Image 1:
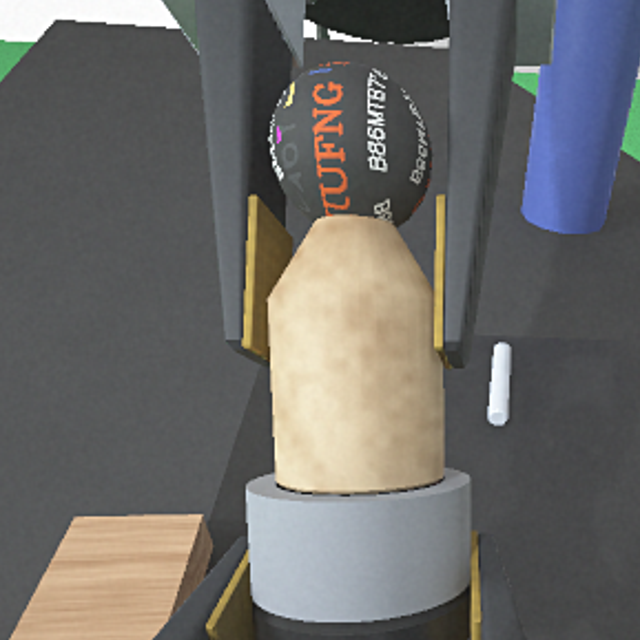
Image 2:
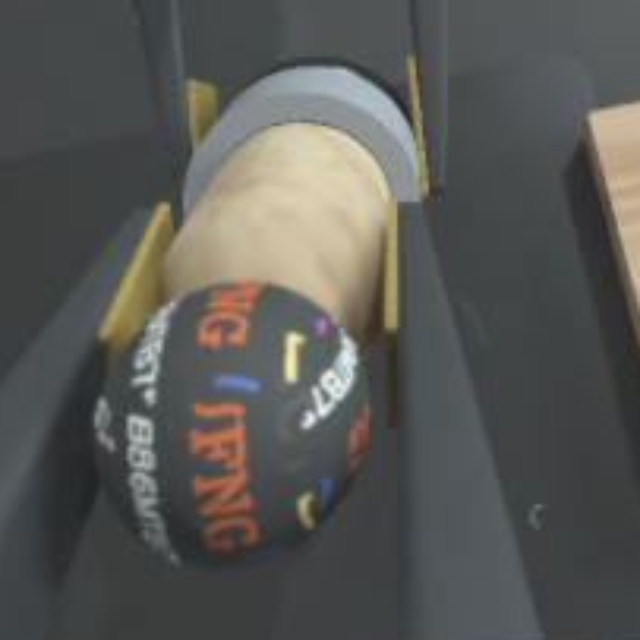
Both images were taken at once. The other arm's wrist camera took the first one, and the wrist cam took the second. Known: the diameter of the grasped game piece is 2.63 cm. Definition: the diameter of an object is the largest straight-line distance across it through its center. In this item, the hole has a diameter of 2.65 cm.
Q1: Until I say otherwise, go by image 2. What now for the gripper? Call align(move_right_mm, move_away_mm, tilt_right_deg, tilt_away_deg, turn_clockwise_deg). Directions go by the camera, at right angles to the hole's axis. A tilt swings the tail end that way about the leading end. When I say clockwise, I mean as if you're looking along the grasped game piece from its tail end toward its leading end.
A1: align(0.0, -0.1, 0, 0, 0)
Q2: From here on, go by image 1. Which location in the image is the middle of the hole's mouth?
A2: (362, 479)
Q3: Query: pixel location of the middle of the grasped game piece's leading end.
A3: (362, 478)
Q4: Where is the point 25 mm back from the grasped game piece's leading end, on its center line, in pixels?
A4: (358, 321)
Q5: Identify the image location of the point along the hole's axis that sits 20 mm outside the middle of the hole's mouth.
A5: (359, 354)
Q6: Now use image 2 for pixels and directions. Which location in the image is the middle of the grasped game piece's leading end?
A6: (302, 207)
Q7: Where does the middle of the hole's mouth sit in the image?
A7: (302, 206)
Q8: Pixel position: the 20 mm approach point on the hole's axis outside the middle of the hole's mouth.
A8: (283, 267)
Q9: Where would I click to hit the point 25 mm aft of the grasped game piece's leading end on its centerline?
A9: (277, 287)
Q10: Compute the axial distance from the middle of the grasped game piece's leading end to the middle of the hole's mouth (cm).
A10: 0.02
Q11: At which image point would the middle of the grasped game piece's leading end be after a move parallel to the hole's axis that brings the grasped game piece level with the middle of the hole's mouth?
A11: (302, 207)
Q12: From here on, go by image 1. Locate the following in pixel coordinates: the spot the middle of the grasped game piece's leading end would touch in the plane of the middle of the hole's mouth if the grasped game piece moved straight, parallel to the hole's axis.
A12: (362, 479)
